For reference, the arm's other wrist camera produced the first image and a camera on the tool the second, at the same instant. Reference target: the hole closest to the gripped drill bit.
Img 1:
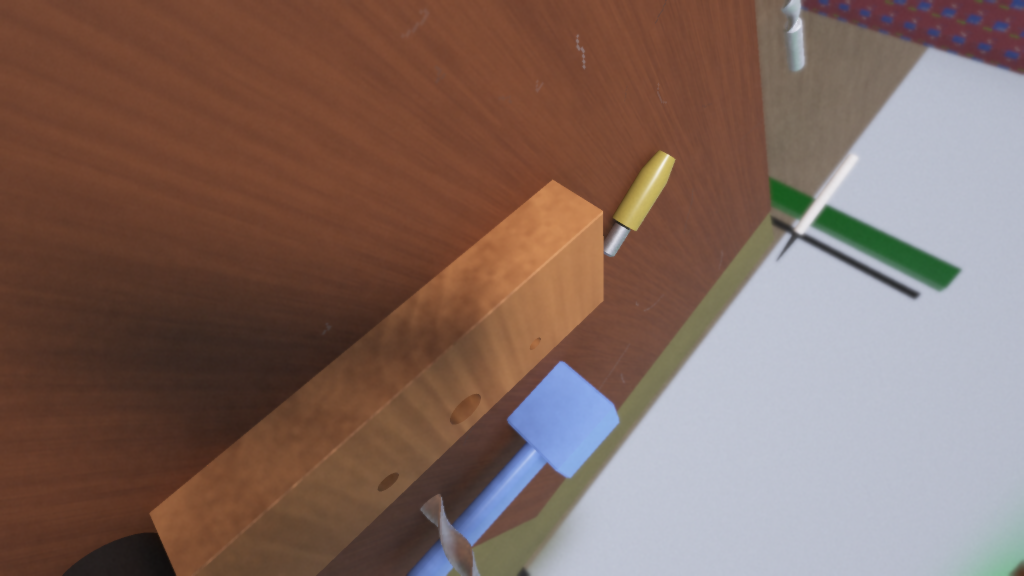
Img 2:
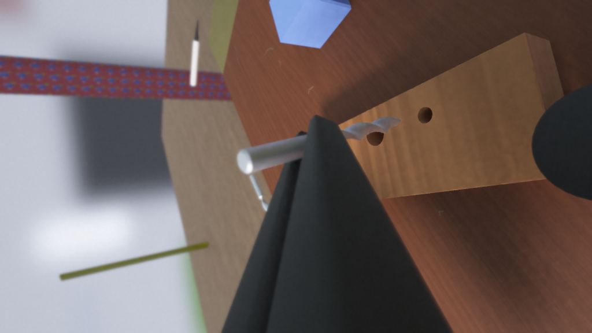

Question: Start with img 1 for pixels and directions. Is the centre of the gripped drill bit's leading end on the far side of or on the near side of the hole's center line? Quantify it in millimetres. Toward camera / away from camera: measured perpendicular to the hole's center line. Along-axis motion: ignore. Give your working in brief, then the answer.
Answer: Img 1: leading end at [430, 502], hole at [388, 481]
Img 2: leading end at [394, 122], hole at [424, 115]
Let g be the gap along the axis, d the offset away from img 1's camera, and s the offset to the right in img 1
s ≈ 4.5 mm
In img 1 it looks 9.6 mm out along the axis: 0.91 g + 0.4 d - 0.01 s = 9.6
In img 2 it looks 2.7 mm across the axis (down is positive): -0.98 d + 0.22 s = 2.7
Solving: g = 11.4 mm, d = -1.7 mm
=> 1.7 mm to the near side

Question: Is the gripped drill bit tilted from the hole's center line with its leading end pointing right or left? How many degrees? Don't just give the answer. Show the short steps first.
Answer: Leading end at [430, 502]
10 mm back along its center line: [451, 538]
If it were straight, that would be at [458, 536]
The difference has a component of 6.6 px left
At about 5.0 px/mm, that's 6.6 / 5.0 = 1.3 mm
Its back end leans asin(1.3 / 10) = 7° that way, so its leading end points right
=> 7 degrees right

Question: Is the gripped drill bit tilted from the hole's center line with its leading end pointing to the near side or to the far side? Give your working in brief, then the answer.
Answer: If it were straight, the gripped drill bit would be seen about 71° from end-on
It's seen about 62° from end-on
Its back end leans 71 - 62 = 9° to the near side, so its leading end points to the far side
=> Far side
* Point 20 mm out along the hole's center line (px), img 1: [440, 549]
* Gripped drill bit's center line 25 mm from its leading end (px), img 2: [348, 134]
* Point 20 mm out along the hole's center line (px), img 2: [386, 114]
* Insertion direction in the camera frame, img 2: [0.85, -0.10, 0.52]
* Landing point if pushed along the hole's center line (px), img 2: [414, 122]
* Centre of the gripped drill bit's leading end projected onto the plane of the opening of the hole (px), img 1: [402, 466]
